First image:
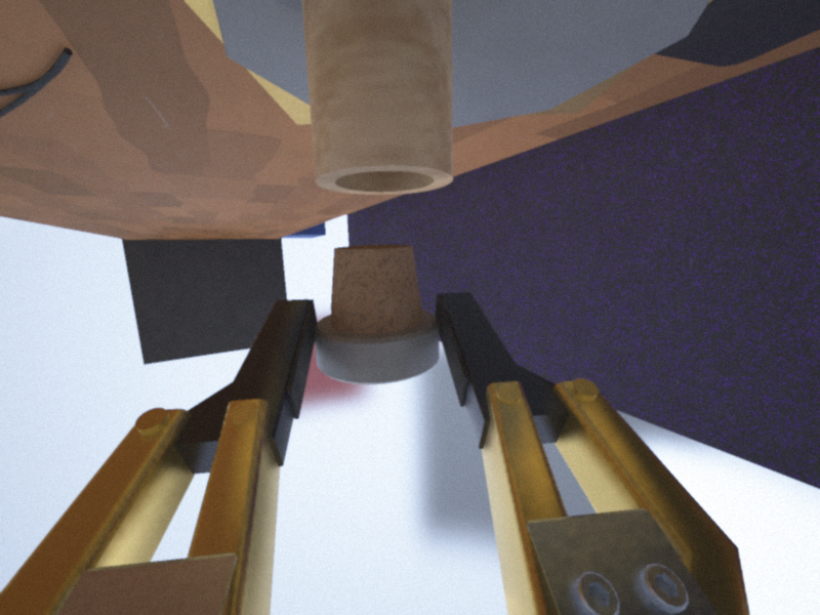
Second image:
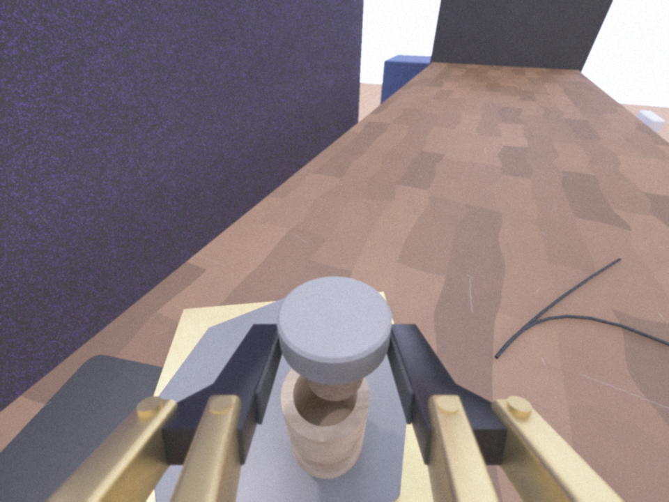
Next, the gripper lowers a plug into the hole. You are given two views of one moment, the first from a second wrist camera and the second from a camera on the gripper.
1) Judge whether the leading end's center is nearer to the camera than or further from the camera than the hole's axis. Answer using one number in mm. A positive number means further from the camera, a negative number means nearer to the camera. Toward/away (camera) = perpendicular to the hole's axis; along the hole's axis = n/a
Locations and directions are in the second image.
-1.4
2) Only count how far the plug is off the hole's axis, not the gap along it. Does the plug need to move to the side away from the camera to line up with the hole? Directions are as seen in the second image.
Yes
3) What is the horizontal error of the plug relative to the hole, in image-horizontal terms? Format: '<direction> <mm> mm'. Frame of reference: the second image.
right 3.9 mm
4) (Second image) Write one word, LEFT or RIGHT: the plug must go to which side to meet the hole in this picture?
LEFT
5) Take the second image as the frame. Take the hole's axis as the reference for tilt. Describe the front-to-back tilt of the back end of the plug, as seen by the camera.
Leaning away from the camera
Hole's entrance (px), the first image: x=384, y=182
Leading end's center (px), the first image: x=373, y=246
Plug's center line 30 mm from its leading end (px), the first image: x=378, y=349
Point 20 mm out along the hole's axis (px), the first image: x=387, y=257
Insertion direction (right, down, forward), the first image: [-0.03, -0.98, -0.17]
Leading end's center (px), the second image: x=334, y=373
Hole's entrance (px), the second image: x=325, y=391
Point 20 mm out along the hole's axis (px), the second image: x=324, y=365
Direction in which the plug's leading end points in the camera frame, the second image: [0.00, 0.82, 0.57]
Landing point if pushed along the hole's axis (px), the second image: x=334, y=394
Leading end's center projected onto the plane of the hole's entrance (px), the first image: x=370, y=182
